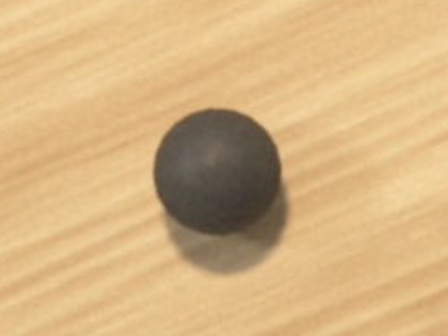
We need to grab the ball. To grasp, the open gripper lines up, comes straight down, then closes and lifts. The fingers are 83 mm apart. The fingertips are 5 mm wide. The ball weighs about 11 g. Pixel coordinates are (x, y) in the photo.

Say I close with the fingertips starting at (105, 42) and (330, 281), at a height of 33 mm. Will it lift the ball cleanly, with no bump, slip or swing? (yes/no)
no
